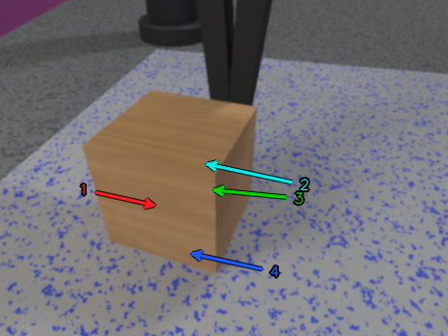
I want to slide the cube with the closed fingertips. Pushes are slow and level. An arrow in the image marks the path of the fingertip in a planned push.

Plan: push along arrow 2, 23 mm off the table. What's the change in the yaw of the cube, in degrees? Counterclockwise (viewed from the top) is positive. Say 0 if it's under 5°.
33
